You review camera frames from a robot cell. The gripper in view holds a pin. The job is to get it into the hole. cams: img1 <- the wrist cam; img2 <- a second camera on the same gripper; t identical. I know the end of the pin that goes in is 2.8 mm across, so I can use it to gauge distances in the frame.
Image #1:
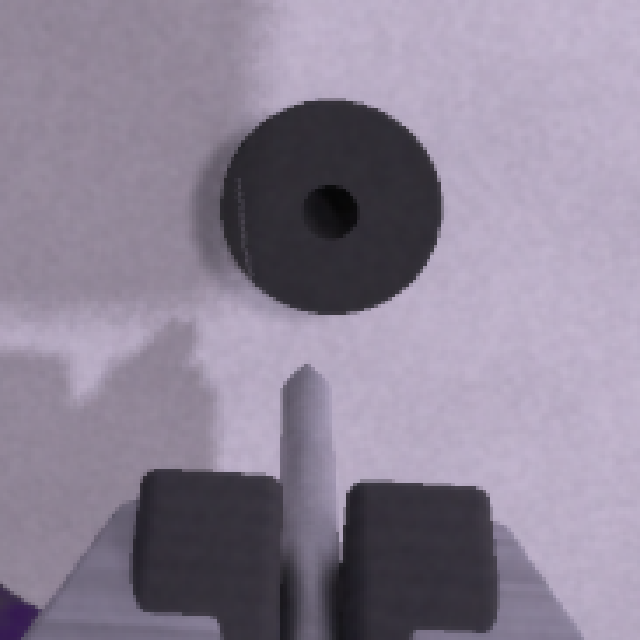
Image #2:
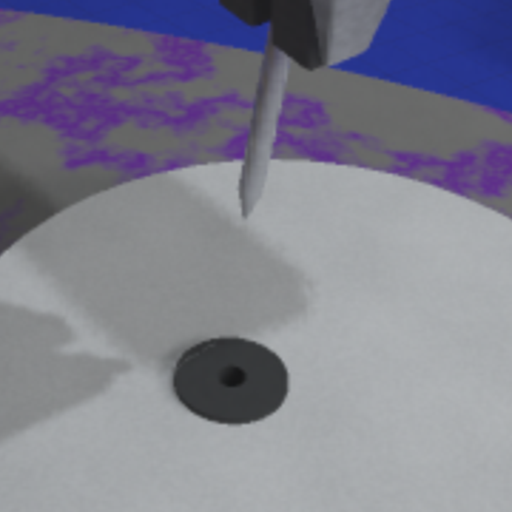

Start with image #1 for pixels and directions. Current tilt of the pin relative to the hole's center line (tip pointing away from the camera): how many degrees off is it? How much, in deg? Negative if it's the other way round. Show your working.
If it were straight, the pin would be seen about 24° from end-on
It's seen about 21° from end-on
Its tail end leans 24 - 21 = 3° toward the camera, so its tip points away from the camera
Answer: 3
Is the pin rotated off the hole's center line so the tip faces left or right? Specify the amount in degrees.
4° left
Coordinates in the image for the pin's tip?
(306, 367)
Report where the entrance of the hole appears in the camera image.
(330, 212)
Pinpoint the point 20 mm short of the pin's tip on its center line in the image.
(308, 518)
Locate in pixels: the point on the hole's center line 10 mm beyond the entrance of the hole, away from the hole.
(319, 265)
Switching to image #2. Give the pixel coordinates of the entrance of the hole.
(231, 376)
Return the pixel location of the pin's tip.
(244, 219)
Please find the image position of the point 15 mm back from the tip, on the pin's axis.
(267, 107)
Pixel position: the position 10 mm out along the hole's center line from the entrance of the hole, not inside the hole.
(236, 319)
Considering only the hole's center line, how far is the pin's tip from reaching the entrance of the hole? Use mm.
25.5 mm
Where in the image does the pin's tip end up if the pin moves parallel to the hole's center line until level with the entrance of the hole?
(232, 378)
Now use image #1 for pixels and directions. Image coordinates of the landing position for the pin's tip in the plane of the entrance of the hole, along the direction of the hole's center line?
(335, 215)
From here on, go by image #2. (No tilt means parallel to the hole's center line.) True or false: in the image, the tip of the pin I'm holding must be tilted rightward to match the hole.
True
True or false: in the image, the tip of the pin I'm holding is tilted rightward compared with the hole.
False
